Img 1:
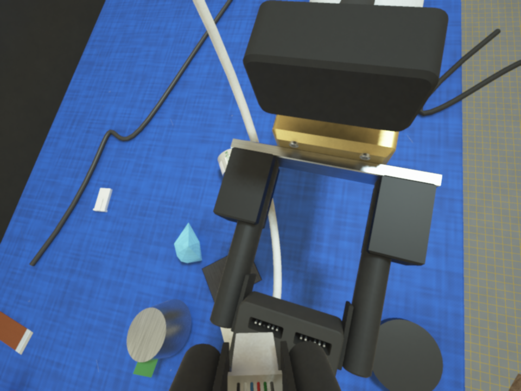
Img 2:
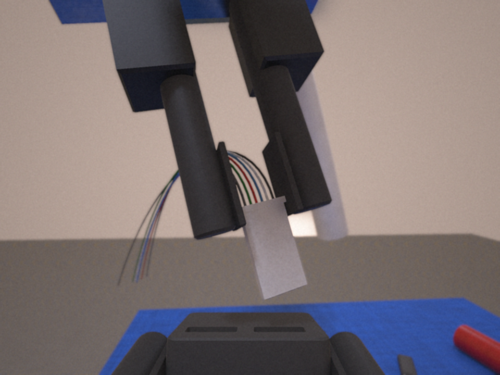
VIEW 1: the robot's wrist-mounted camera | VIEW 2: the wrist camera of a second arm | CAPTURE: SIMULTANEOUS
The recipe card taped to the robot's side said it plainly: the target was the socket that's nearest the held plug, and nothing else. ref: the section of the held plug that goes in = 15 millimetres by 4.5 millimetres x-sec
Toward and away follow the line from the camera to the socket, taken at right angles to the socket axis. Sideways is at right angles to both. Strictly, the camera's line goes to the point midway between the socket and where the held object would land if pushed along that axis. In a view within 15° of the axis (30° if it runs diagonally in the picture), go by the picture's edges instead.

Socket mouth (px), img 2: (279,329)
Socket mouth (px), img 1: (265,327)
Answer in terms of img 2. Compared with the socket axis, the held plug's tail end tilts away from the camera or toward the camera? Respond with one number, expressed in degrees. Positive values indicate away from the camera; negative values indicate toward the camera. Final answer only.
-6
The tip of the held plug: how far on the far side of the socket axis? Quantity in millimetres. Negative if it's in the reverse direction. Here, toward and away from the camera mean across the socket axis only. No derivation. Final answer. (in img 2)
+0.3
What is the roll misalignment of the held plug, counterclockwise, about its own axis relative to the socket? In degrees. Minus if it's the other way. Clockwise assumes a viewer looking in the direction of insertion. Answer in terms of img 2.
+13
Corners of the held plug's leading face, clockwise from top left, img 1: (235,333), (272,332), (273,343), (236,344)
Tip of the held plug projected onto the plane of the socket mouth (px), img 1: (261,326)
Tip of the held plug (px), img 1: (254,338)
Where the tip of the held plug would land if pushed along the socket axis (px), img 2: (285,329)
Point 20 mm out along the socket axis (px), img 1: (252,350)
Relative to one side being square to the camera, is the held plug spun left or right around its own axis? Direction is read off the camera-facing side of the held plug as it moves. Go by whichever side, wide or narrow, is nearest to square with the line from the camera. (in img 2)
Right
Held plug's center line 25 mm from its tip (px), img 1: (254,374)
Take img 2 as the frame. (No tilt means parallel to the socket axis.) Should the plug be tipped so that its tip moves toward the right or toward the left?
Its tip should move toward the left.
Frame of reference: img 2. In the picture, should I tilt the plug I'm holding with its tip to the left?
Yes
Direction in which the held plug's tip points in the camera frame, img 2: [0.27, 0.95, -0.14]
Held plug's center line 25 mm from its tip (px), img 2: (263,215)
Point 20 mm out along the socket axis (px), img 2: (277,262)
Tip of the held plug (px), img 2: (284,291)
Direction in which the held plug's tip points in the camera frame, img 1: [-0.03, 0.04, 1.00]
